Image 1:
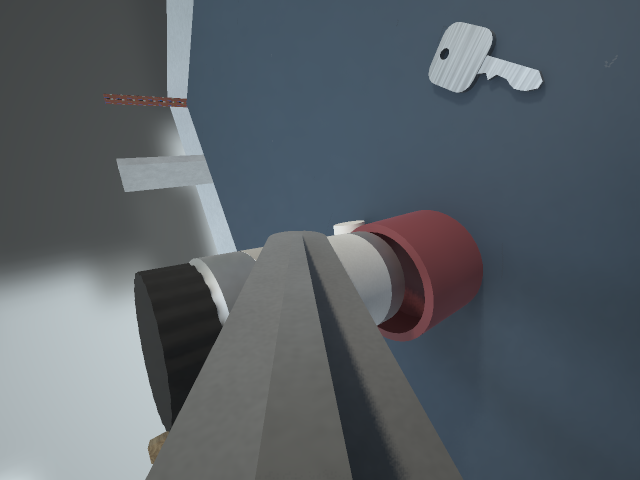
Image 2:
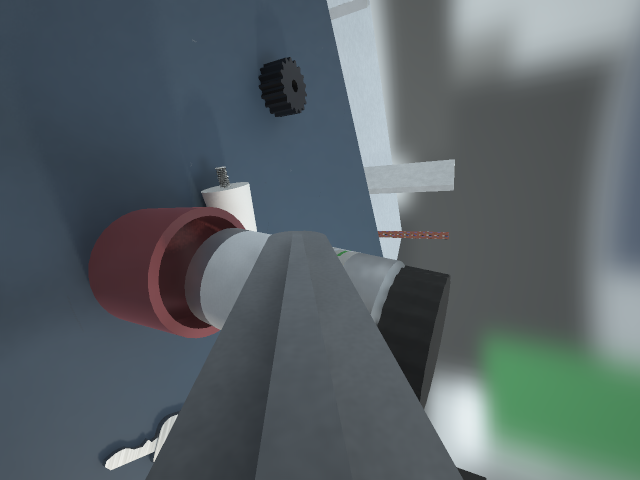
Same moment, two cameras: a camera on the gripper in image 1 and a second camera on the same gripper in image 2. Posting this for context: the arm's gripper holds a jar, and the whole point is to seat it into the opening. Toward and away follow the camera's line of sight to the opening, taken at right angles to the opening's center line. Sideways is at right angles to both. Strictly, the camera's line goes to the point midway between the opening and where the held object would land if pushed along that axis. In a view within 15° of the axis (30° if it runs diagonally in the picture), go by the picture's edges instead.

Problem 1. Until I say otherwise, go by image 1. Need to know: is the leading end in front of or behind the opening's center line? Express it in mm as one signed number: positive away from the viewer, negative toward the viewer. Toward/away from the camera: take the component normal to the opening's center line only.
2
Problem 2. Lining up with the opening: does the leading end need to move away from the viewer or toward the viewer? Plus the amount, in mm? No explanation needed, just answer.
2 mm toward
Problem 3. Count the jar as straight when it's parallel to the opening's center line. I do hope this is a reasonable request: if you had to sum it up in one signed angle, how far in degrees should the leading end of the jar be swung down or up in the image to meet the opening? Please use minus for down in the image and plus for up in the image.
+2°
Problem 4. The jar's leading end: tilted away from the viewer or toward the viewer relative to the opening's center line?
Away
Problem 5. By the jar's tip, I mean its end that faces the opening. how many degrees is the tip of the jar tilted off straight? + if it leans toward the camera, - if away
-8°
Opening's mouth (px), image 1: (378, 282)
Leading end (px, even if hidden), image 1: (366, 275)
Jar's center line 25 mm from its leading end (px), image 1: (326, 289)
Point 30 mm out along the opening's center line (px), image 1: (325, 306)
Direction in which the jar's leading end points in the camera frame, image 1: [0.75, -0.13, 0.65]
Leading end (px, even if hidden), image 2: (226, 274)
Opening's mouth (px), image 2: (212, 271)
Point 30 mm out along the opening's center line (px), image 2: (270, 277)
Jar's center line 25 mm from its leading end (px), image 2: (270, 289)
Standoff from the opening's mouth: 3 mm
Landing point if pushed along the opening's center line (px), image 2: (221, 273)
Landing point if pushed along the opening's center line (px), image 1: (371, 274)
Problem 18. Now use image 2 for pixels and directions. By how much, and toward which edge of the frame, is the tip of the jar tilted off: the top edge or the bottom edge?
8° toward the top edge
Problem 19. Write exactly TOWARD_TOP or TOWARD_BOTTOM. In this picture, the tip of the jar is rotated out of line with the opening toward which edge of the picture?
TOWARD_TOP
